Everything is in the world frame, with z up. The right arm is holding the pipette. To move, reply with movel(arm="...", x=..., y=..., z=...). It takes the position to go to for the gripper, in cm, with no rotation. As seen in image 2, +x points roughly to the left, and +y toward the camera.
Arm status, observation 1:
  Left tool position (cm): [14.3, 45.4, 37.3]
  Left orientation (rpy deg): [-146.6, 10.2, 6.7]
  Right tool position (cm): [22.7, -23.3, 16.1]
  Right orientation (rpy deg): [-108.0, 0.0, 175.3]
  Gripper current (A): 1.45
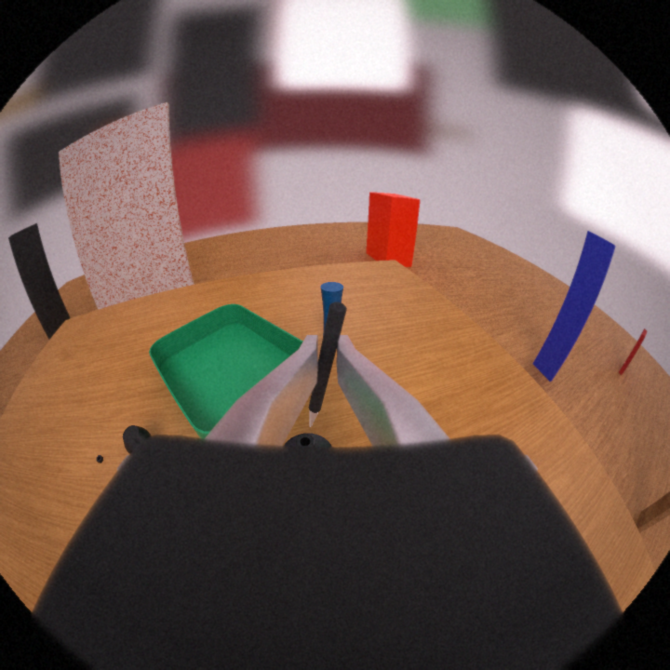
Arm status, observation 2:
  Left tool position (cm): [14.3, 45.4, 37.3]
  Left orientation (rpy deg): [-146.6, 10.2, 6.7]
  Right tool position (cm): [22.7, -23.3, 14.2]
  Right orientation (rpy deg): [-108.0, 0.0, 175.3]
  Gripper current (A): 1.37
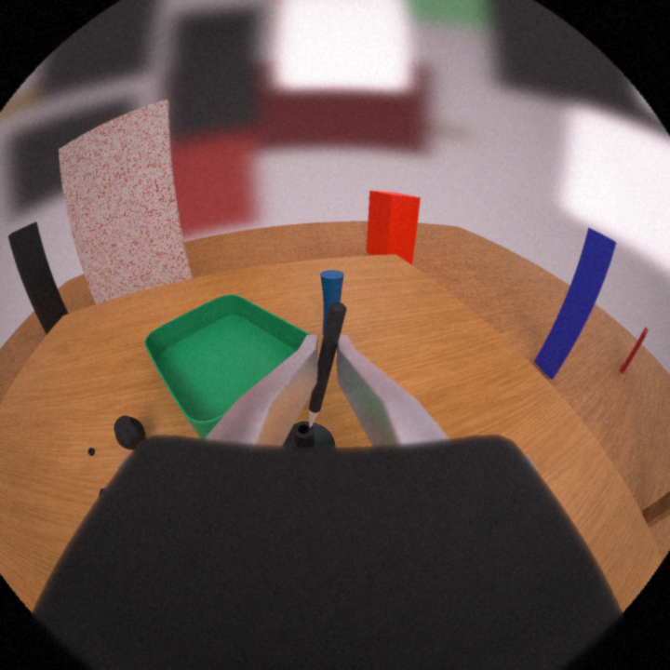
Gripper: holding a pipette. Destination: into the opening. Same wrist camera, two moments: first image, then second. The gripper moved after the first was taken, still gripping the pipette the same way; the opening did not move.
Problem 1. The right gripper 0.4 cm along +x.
movel(arm="right", x=23.1, y=-23.3, z=14.2)
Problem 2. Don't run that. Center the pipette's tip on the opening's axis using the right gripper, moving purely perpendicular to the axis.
movel(arm="right", x=23.2, y=-23.3, z=14.2)
